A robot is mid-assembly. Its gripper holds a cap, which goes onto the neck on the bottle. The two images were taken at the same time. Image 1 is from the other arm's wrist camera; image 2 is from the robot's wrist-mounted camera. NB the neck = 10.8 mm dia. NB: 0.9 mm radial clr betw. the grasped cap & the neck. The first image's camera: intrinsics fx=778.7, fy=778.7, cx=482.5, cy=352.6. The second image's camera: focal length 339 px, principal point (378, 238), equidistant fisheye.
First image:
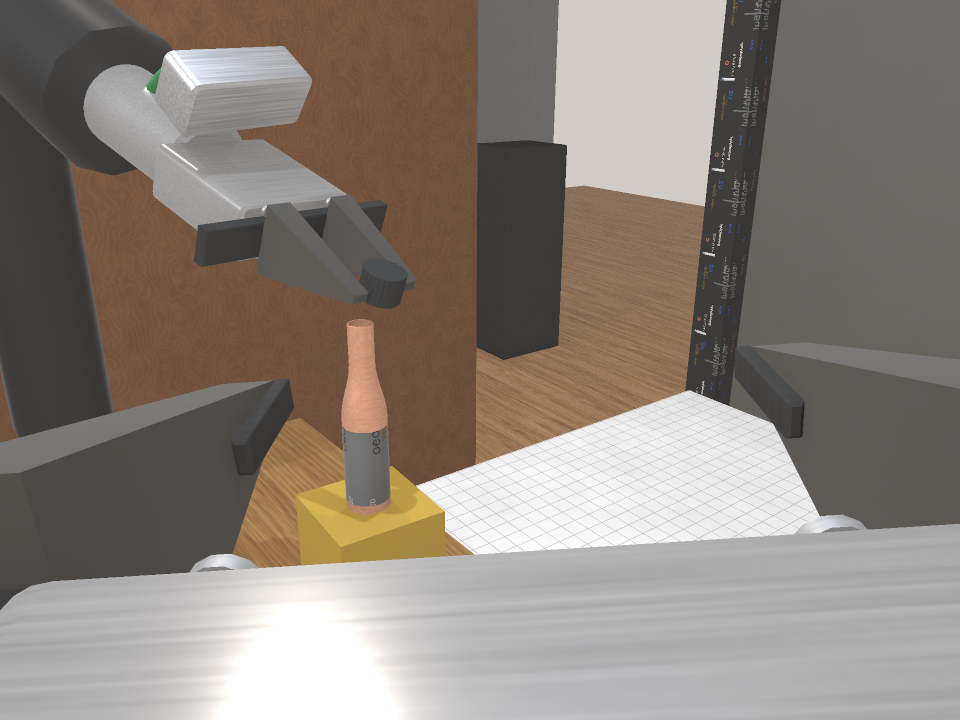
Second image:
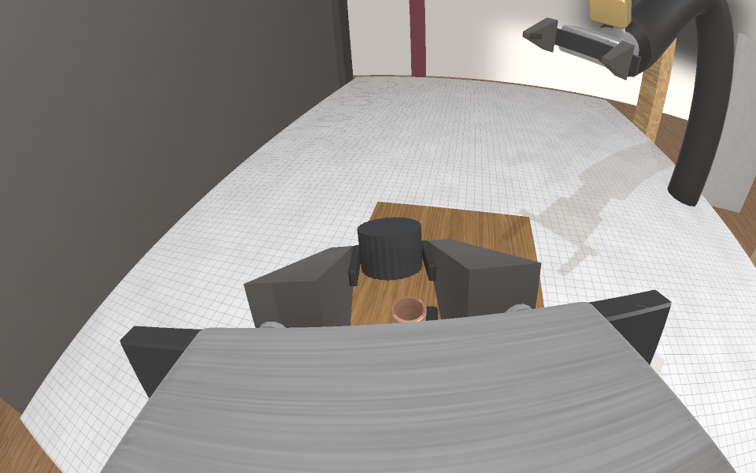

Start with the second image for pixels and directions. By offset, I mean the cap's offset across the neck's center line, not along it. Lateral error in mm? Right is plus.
-4.8 mm

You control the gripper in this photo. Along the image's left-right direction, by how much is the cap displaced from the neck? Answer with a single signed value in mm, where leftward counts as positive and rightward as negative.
+4.8 mm

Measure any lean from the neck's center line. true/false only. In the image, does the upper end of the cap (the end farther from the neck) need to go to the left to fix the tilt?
false

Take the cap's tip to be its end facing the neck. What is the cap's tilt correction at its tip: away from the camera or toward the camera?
The tip needs 19° away from the camera.

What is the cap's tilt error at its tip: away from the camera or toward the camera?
The tip is off by 19° toward the camera.

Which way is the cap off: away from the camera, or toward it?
away

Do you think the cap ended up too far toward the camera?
No

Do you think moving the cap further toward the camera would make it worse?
No
